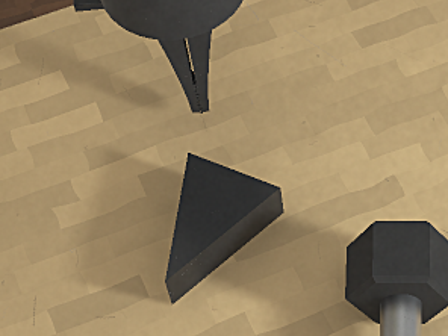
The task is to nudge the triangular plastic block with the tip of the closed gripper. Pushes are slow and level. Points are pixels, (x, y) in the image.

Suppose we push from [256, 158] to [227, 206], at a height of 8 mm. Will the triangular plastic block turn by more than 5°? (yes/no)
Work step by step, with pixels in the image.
In the image, it goes mostly down.
The center of mass is at [214, 218]. Projected to the push's height, it's at [215, 223].
The push's line passes through the center of mass.
Pushing down, through the center of mass, slides it with almost no turn.
Answer: no
